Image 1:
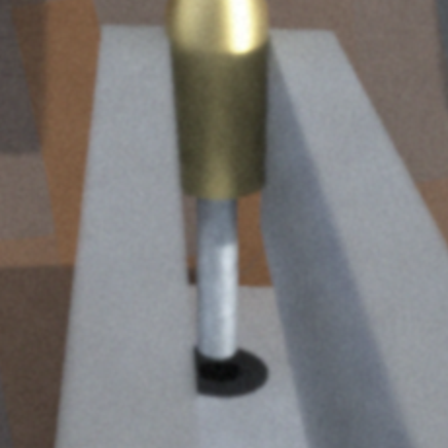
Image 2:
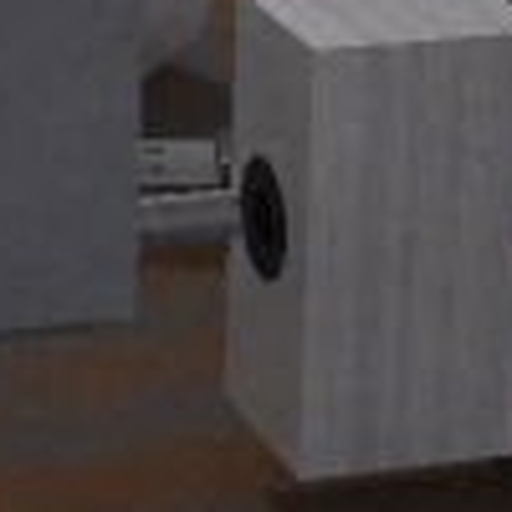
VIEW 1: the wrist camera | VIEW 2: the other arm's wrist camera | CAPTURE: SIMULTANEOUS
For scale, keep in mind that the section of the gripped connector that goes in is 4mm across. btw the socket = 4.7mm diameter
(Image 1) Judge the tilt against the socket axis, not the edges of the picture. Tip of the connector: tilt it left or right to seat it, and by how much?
Left by 2°
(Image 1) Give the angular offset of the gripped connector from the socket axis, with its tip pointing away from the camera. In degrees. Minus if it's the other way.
0
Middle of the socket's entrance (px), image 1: [218, 370]
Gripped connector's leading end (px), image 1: [217, 352]
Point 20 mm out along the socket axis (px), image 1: [224, 179]
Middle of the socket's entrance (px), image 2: [263, 218]
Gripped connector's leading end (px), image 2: [237, 213]
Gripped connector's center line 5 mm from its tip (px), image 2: [178, 220]
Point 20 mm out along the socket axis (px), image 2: [20, 242]
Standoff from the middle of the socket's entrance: 2.3 mm
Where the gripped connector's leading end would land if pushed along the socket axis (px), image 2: [264, 211]
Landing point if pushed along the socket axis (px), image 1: [216, 374]
